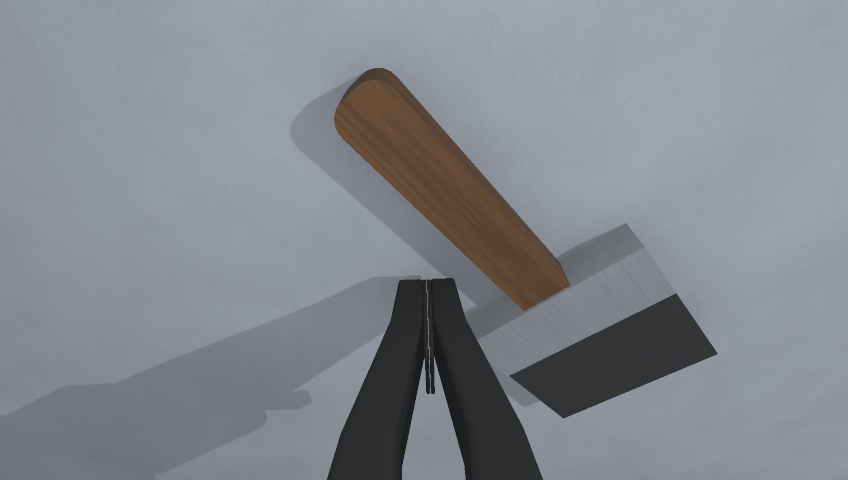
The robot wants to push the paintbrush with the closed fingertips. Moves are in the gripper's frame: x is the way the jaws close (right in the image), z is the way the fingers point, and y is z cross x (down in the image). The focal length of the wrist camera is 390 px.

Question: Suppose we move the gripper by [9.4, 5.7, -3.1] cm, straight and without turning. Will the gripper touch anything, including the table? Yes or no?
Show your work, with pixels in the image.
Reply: Path of the gripper's tip: [427, 298] to [685, 456]
Height above the table: 0.9 cm to 3.7 cm
After 1.3 cm, a finger hits the paintbrush at [483, 337].
Answer: Yes

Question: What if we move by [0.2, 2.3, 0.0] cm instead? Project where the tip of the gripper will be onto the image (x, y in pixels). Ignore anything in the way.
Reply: [433, 341]

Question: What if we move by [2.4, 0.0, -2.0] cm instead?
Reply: [508, 343]

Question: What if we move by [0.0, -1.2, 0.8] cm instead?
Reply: [425, 256]

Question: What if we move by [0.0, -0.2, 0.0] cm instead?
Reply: [427, 294]

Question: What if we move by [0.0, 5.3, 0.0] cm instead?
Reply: [430, 384]
